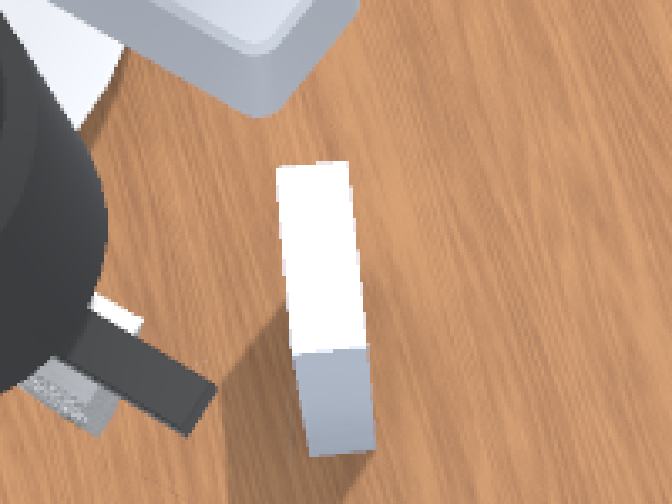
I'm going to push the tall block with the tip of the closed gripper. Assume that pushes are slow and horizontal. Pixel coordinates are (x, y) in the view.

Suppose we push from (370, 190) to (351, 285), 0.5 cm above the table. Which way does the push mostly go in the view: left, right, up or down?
down

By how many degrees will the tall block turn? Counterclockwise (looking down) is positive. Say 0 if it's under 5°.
0
